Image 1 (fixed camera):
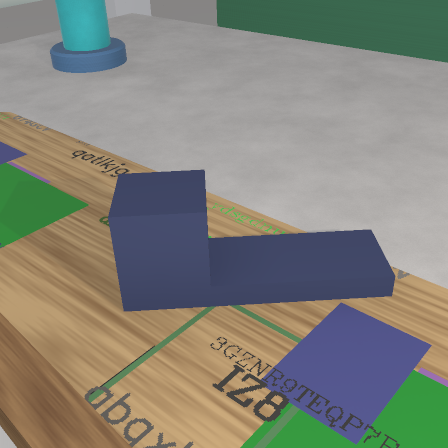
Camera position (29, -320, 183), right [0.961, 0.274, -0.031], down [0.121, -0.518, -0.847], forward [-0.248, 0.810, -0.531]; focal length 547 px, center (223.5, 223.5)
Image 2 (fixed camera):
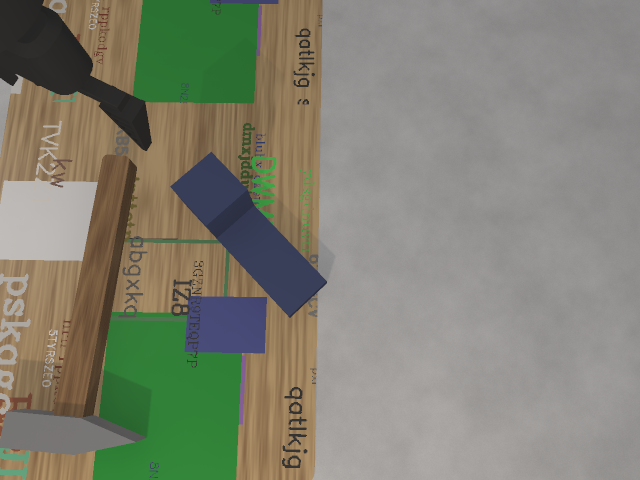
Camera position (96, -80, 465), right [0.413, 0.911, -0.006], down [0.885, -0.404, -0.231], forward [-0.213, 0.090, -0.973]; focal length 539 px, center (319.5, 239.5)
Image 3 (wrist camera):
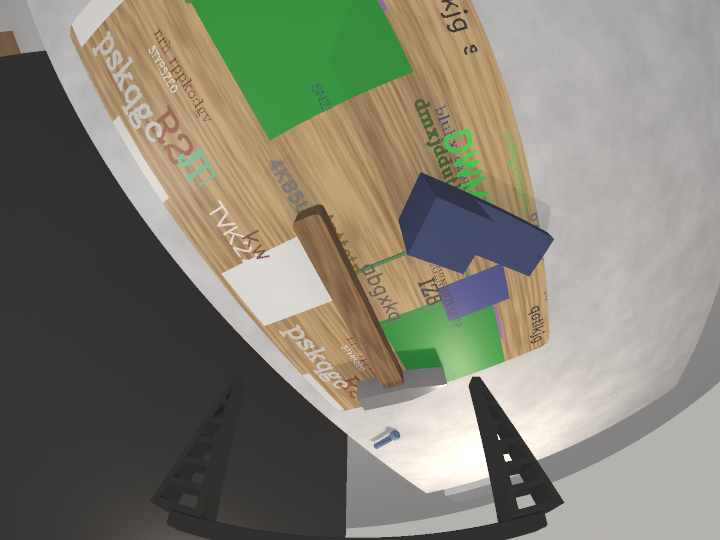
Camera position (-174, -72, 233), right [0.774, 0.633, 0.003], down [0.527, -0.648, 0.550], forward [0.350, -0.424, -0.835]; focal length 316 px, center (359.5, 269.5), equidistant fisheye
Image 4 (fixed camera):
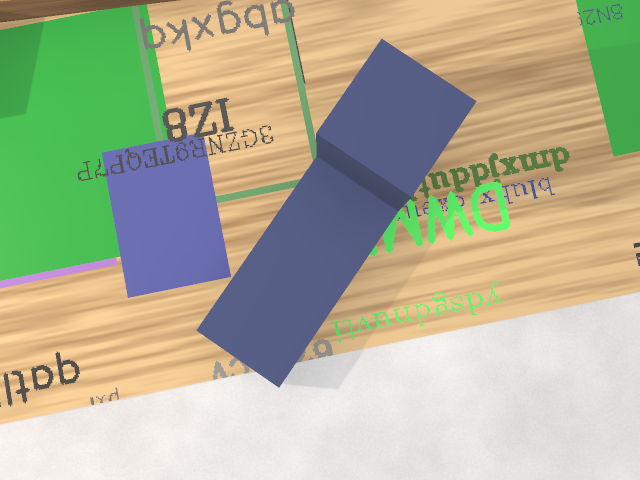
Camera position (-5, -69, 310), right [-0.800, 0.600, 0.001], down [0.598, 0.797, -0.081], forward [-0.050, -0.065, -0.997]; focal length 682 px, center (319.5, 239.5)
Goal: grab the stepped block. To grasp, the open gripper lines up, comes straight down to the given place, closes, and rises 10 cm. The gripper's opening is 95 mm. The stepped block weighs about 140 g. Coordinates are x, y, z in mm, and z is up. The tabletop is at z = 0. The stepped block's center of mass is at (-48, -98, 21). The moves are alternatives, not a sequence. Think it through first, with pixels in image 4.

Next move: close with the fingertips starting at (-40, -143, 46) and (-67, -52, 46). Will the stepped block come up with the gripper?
Open fingertips: (275, 91) and (472, 233)
Their height above the table: 46 mm
Way in: clear.
The fingers overlap it by 10 mm from their tips.
Width at the pads: 43 mm
Once gripped, the pads press on it head-on.
Weight: about 140 g
Center of mass: (358, 180), 5 mm horizontally from the middle of where it's gripped
The pads can hold that.
Answer: Yes.

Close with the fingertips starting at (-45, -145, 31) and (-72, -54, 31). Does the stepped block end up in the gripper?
Open fingertips: (285, 92) and (470, 226)
Their height above the table: 31 mm
Way in: clear.
The fingers overlap it by 25 mm from their tips.
Width at the pads: 43 mm
Once gripped, the pads press on it head-on.
Weight: about 140 g
Center of mass: (358, 180), 10 mm horizontally from the middle of where it's gripped
The pads can hold that.
Answer: Yes.
